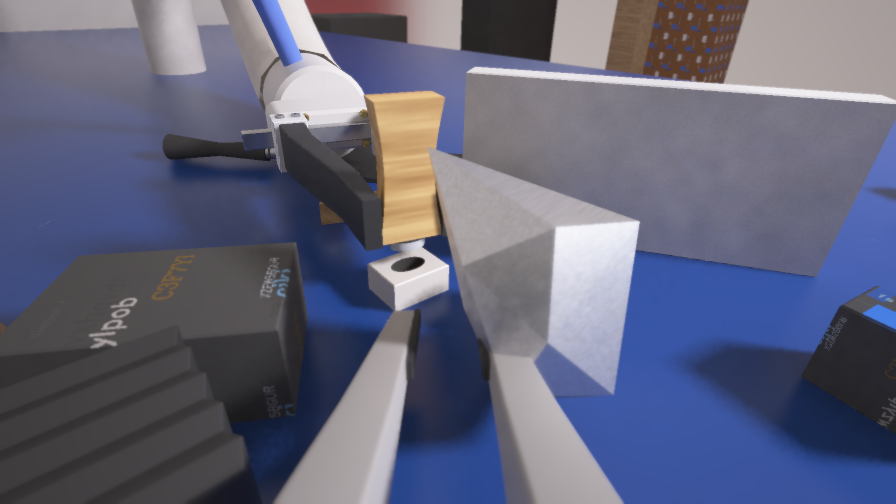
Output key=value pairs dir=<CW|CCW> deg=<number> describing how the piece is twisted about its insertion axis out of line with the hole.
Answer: dir=CW deg=14
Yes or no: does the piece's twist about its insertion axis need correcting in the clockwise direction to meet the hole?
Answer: No
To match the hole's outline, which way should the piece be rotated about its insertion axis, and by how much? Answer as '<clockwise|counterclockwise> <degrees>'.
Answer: counterclockwise 14
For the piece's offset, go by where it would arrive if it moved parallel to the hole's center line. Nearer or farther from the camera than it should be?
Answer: farther
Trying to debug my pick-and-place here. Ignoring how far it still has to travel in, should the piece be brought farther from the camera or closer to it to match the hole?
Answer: Closer
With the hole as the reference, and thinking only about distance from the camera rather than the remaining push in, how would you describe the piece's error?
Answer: Further from the camera than the target
